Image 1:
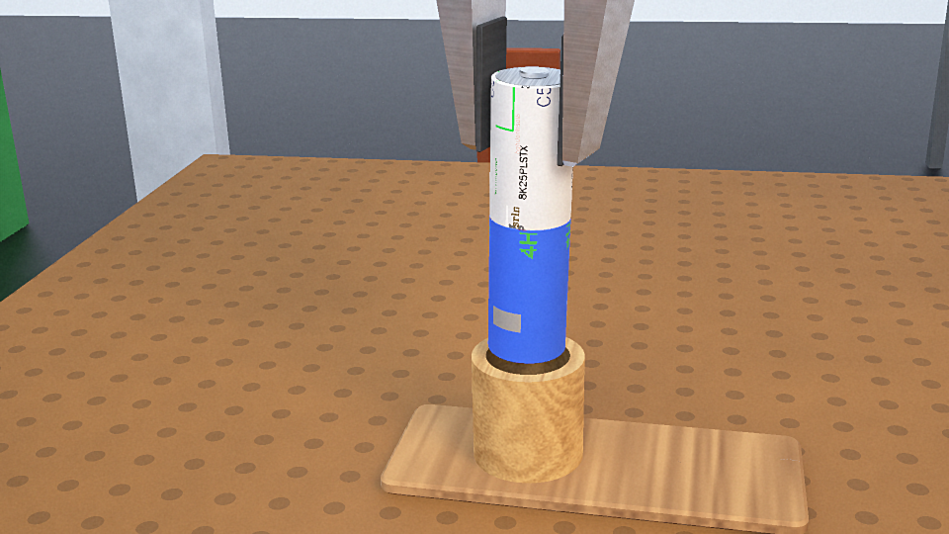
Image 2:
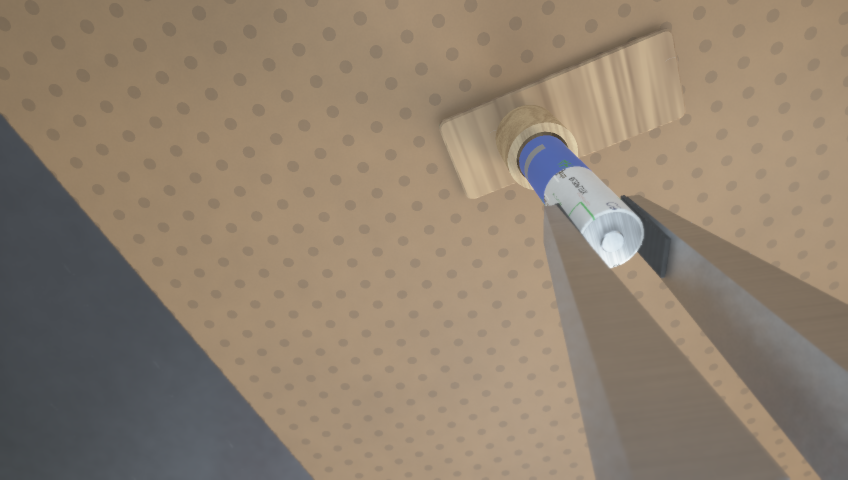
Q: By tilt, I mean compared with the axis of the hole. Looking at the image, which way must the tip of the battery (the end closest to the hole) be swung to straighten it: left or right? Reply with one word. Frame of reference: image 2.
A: right
